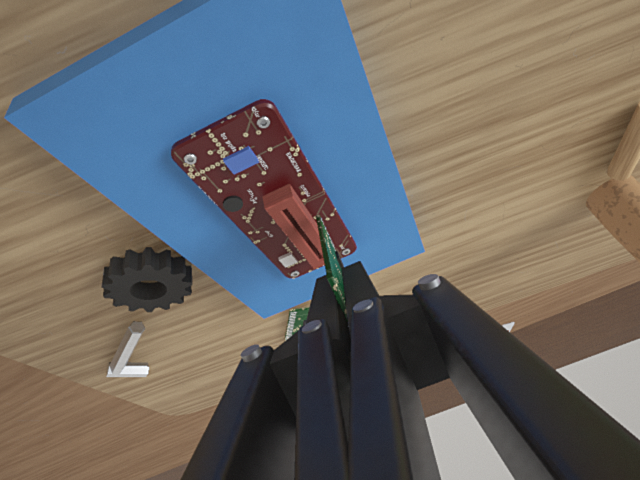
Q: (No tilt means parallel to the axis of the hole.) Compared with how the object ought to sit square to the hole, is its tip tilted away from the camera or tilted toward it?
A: Away from the camera
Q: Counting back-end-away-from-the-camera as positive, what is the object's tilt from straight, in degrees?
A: -32.3 degrees
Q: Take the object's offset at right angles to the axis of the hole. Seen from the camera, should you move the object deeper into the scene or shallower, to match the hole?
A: Shallower
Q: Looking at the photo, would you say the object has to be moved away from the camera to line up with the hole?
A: No
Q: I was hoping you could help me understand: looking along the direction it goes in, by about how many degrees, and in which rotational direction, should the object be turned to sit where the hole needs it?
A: 3.2° counterclockwise
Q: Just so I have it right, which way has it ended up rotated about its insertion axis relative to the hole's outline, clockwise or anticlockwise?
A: Clockwise
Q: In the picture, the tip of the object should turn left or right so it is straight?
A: left
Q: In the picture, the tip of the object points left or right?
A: right
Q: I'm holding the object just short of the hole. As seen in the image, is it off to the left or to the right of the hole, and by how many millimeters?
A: To the right, 10.1 mm
